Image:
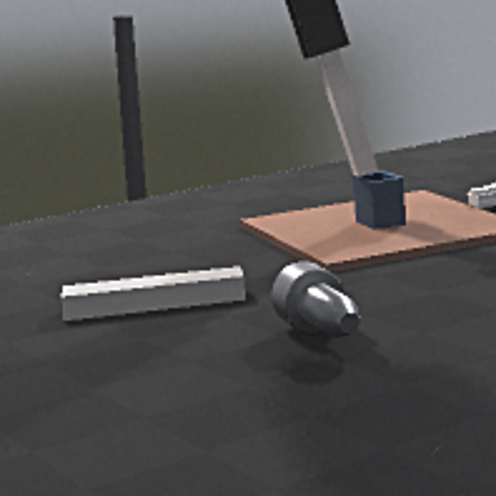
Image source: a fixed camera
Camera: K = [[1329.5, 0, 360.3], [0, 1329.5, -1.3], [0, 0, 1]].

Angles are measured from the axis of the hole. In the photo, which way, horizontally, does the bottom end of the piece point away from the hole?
Right
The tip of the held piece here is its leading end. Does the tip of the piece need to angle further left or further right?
Further left
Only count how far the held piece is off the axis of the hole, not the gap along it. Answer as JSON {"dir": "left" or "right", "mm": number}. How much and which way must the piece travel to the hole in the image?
{"dir": "right", "mm": 5.8}
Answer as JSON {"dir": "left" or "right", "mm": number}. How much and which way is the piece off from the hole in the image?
{"dir": "left", "mm": 5.8}
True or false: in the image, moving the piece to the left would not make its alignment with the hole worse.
False
